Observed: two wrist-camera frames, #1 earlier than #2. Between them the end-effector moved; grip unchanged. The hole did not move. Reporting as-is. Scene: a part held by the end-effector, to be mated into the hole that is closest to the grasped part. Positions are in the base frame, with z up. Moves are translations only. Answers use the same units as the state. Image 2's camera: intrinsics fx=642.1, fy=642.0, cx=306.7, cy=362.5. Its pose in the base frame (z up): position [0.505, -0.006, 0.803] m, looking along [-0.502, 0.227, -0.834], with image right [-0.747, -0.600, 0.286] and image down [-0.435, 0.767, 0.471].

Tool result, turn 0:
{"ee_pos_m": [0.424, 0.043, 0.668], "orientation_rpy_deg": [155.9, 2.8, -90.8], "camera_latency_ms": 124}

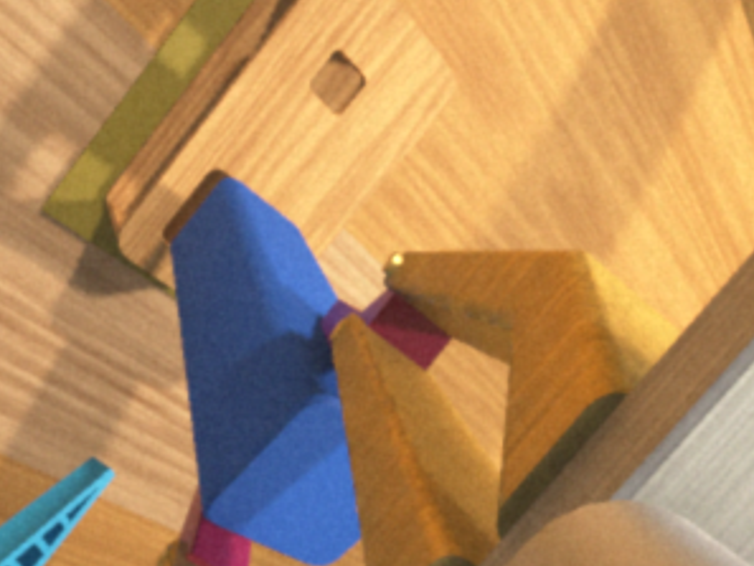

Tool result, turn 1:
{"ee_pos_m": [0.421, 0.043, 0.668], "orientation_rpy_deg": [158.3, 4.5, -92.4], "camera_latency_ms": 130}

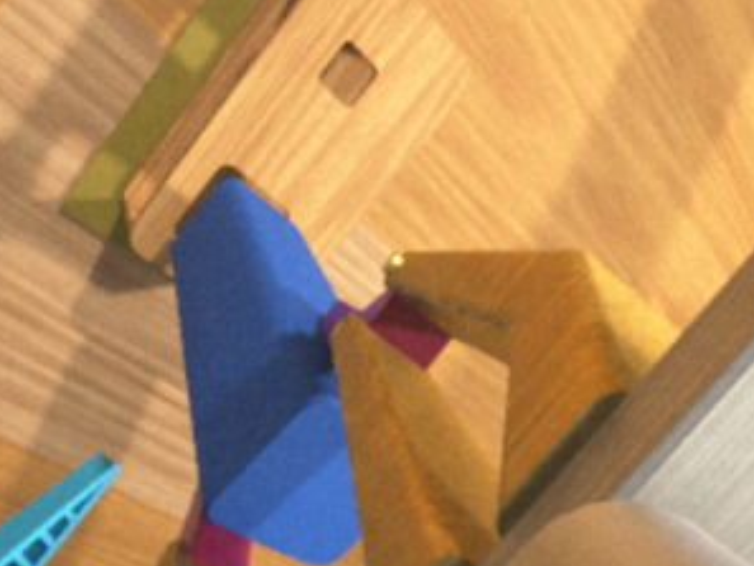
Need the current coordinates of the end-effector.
[0.421, 0.043, 0.668]
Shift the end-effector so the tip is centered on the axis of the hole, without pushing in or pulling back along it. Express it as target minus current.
[-0.006, 0.000, 0.000]
